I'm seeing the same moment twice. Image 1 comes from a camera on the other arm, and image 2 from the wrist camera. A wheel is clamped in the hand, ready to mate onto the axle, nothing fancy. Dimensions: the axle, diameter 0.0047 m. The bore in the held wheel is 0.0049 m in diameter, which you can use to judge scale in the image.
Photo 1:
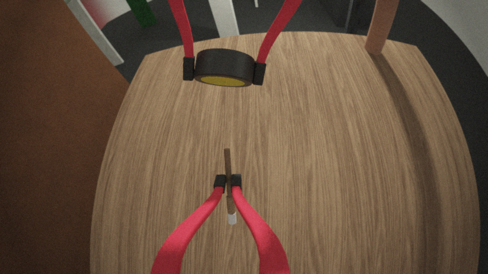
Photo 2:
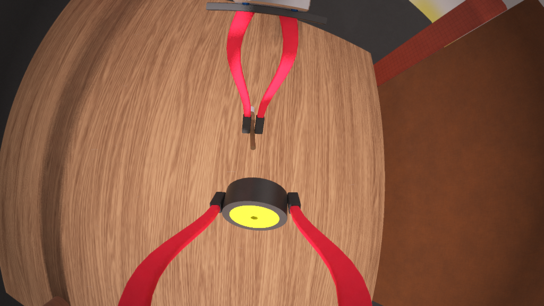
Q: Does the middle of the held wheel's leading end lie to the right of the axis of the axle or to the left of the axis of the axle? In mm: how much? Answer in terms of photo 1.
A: 0.6 mm left
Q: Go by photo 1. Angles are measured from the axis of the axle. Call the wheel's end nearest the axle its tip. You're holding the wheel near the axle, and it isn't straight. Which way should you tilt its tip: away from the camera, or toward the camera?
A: away
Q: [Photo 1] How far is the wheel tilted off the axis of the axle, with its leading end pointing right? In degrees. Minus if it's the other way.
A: -9
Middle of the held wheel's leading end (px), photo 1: (222, 81)
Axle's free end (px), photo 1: (226, 148)
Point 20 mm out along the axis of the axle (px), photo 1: (225, 122)
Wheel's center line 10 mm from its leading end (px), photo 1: (224, 68)
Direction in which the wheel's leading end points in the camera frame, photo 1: [-0.11, 0.99, 0.10]
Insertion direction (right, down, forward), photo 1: [0.04, 0.99, 0.16]
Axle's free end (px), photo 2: (253, 148)
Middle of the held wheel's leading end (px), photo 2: (256, 195)
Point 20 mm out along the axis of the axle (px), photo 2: (254, 164)
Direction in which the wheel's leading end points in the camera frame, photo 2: [0.05, -0.71, 0.70]
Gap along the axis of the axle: 50.3 mm
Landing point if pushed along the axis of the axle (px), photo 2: (253, 148)
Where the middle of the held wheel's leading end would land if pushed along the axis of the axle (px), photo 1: (226, 148)
